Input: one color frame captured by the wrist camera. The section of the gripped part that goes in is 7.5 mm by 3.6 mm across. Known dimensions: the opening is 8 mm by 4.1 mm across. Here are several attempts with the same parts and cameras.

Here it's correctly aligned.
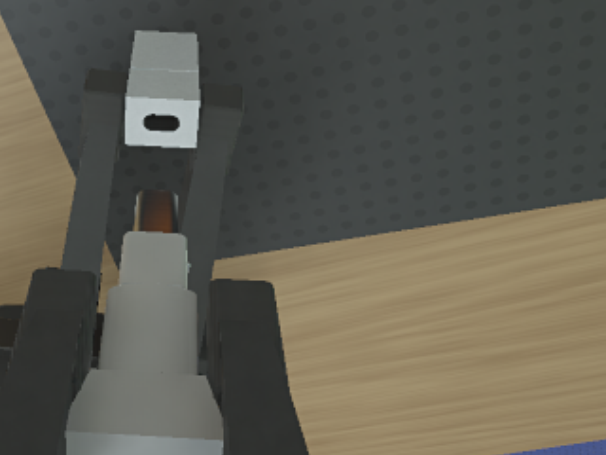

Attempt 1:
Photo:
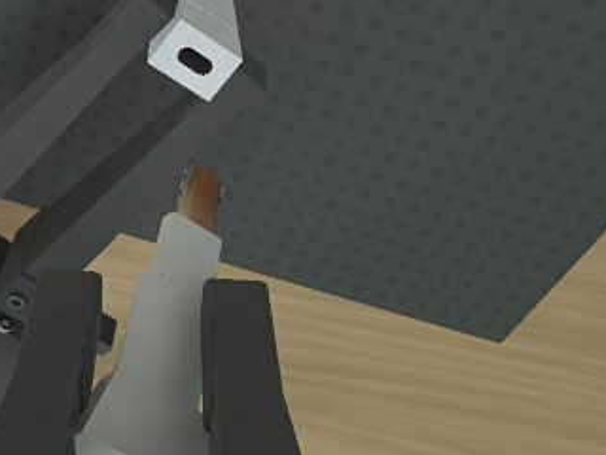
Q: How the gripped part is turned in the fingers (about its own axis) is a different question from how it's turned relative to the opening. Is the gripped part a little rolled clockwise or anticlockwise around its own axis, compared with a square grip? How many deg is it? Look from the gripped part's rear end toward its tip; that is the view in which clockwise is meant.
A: clockwise, 30 deg
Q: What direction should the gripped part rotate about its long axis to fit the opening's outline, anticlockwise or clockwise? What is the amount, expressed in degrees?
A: clockwise, 1 deg
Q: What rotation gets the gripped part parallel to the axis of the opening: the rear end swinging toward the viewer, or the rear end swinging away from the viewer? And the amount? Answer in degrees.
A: toward, 11 deg
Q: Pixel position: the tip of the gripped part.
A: (204, 177)
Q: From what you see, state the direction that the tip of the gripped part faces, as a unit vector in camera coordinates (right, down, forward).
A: [0.21, -0.63, 0.75]
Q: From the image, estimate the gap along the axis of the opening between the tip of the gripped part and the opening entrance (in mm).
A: 28.4 mm

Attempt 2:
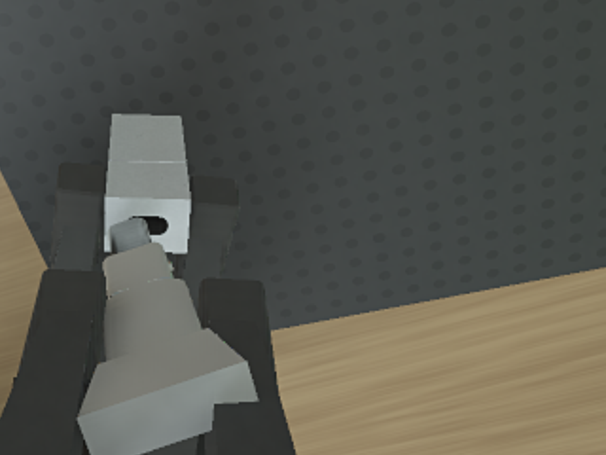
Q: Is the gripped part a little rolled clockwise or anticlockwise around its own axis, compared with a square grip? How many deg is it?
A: anticlockwise, 19 deg
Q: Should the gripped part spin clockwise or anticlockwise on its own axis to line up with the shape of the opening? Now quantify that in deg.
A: clockwise, 18 deg
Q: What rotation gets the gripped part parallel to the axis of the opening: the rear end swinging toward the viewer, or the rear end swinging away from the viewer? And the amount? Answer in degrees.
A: away, 10 deg
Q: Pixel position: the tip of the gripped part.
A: (127, 229)
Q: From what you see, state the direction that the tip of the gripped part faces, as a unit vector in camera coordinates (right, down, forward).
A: [-0.13, -0.26, 0.96]
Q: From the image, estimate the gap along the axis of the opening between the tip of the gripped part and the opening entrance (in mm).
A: 0.8 mm

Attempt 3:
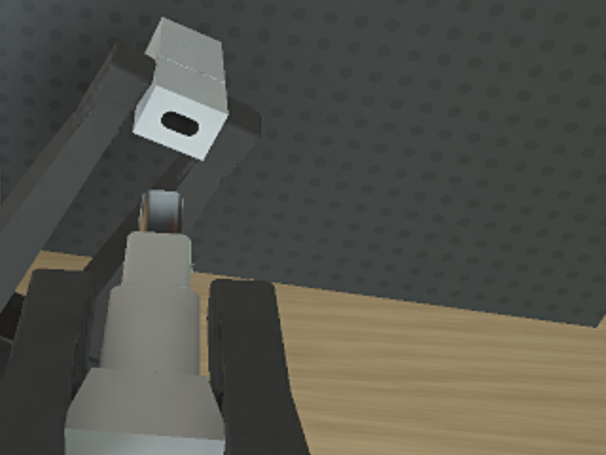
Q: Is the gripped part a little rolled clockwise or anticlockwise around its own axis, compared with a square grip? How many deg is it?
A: 0 deg
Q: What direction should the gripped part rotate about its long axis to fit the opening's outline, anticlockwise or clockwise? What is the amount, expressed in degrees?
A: clockwise, 21 deg
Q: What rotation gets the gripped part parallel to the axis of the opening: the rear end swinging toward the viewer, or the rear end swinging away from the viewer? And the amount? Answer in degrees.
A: 0 deg
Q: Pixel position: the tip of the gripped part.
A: (162, 198)
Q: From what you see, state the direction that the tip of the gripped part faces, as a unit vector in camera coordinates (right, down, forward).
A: [0.06, -0.47, 0.88]
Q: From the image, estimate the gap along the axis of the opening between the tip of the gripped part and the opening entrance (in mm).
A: 18.2 mm

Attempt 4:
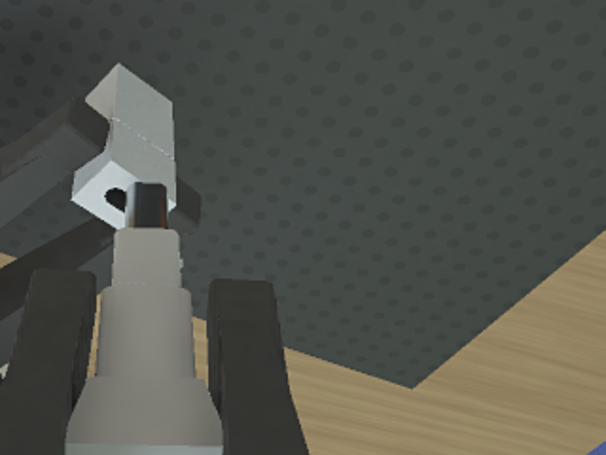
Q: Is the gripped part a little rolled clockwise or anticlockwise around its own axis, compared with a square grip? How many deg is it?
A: 0 deg
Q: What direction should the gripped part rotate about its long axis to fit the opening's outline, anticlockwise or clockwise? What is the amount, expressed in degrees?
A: clockwise, 38 deg
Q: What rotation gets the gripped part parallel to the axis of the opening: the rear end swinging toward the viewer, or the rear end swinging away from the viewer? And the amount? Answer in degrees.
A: 0 deg
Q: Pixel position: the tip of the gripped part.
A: (147, 190)
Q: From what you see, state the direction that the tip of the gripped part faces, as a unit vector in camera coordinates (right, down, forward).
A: [0.00, -0.53, 0.85]
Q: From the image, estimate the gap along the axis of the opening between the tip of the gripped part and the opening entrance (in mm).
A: 1.1 mm

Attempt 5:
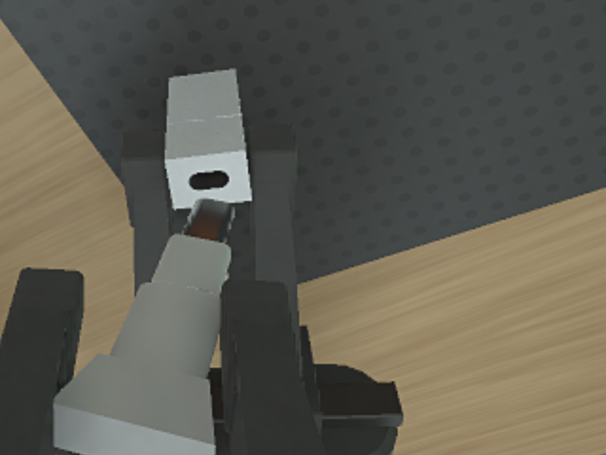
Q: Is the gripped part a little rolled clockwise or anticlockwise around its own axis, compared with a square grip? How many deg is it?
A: 0 deg
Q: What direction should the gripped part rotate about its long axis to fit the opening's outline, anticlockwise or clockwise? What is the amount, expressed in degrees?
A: anticlockwise, 12 deg
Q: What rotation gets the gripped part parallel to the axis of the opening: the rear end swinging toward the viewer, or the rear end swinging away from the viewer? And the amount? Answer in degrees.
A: away, 4 deg
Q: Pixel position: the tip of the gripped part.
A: (214, 207)
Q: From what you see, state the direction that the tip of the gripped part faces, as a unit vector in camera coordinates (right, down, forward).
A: [0.26, -0.42, 0.87]
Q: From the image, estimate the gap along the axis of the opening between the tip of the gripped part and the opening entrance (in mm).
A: 10.9 mm

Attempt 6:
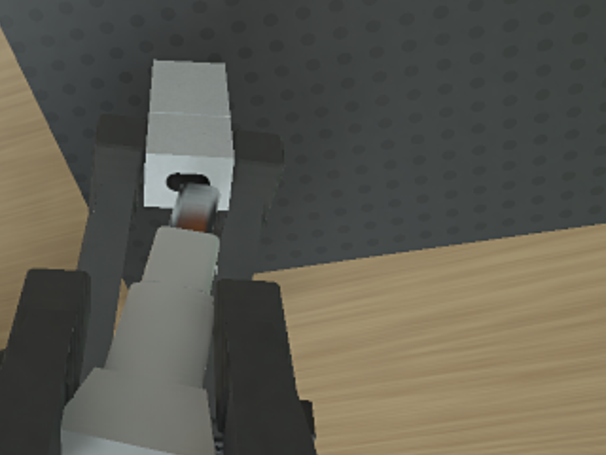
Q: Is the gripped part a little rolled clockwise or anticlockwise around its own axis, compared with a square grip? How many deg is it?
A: 0 deg
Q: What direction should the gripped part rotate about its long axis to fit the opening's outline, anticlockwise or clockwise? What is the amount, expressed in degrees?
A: 0 deg
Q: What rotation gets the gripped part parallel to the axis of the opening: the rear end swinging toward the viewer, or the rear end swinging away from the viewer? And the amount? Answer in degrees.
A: toward, 2 deg
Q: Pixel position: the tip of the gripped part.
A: (200, 191)
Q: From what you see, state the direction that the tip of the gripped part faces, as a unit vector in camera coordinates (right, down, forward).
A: [0.21, -0.53, 0.82]
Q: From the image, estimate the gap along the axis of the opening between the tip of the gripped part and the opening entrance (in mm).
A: 0.8 mm

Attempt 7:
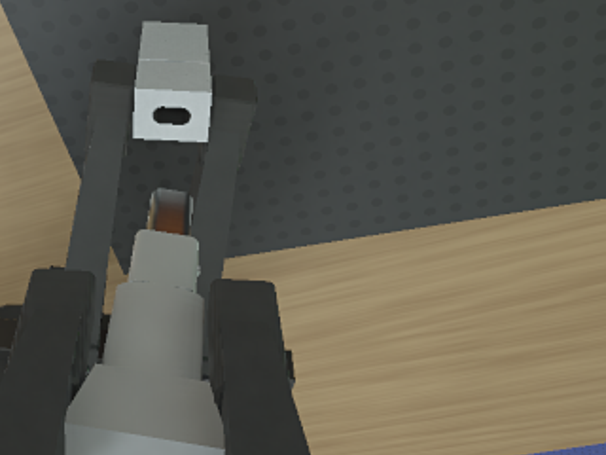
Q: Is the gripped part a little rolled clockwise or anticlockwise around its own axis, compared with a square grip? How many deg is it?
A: clockwise, 5 deg
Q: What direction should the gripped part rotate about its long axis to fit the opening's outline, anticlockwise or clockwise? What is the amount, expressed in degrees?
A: anticlockwise, 5 deg
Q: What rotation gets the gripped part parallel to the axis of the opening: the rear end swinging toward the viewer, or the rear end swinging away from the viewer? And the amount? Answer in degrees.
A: 0 deg
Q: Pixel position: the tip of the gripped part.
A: (172, 198)
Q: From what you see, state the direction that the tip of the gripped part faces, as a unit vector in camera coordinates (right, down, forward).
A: [0.09, -0.48, 0.87]
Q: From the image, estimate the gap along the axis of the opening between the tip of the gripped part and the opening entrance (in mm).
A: 22.8 mm
